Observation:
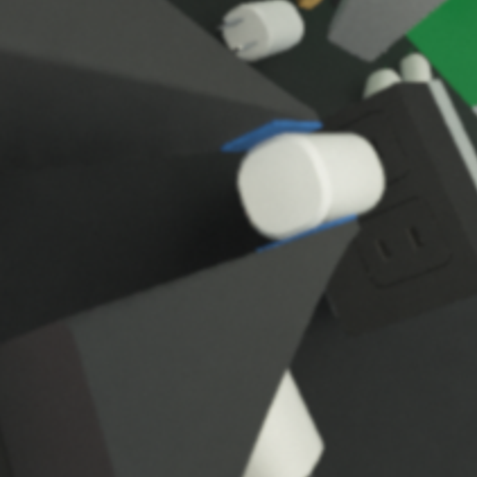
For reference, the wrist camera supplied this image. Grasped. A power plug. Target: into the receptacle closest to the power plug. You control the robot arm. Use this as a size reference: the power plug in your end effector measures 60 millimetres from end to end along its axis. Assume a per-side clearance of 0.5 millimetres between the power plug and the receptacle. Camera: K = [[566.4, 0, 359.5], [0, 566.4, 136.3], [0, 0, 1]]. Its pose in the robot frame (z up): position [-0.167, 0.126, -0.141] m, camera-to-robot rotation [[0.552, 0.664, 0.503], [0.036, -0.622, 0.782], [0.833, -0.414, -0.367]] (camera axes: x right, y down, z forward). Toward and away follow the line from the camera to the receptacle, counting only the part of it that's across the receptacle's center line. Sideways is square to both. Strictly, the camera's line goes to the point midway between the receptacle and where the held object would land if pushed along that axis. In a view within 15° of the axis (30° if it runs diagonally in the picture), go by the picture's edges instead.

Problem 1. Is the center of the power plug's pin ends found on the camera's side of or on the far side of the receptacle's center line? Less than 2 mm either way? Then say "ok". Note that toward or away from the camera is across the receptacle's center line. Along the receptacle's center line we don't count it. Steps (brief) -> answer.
Tip at x=365, y=172, receptacle at x=359, y=157
Gap along the axis ≈ 2.4 mm
Pushed straight in, it lands at x=368, y=171
Its miss has a component of 2.9 px towards the camera
Scale that way ≈ 2.61 px/mm
Offset = 2.9 / 2.61 = 1.1 mm
Answer: ok

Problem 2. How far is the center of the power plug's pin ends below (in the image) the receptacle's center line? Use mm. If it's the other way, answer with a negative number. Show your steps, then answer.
Tip at x=365, y=172, receptacle at x=359, y=157
Gap along the axis ≈ 2.4 mm
Pushed straight in, it lands at x=368, y=171
Its miss has a component of 16.1 px down in the image
Scale that way ≈ 2.83 px/mm
Offset = 16.1 / 2.83 = 5.7 mm
Answer: 5.7

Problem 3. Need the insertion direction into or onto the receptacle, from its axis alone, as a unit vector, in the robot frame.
[0.61, 0.79, 0.00]

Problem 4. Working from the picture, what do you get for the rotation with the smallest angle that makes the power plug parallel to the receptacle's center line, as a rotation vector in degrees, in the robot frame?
[2, -1, 5]

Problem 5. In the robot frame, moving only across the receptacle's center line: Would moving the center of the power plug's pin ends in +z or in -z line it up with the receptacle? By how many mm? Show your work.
Move down in the image ≈ -5.7 mm, along [0.79, -0.61, -0.07]
Move away from the camera ≈ 1.1 mm, along [-0.06, 0.04, -1.00]
z: -5.7 × -0.07 + 1.1 × -1.0 = -0.7 mm
Answer: 0.7 mm -z

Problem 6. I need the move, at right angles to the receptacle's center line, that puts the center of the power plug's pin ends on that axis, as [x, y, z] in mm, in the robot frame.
[-4.6, 3.5, -0.7]

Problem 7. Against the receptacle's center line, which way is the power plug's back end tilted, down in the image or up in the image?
Up

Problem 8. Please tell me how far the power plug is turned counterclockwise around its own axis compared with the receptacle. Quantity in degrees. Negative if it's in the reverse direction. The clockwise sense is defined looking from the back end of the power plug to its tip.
-2

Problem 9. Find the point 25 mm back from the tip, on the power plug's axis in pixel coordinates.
x=336, y=177

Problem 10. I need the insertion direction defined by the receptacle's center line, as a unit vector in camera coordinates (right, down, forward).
[0.36, -0.09, 0.93]

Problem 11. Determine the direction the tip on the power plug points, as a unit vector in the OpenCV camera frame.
[0.37, 0.00, 0.93]
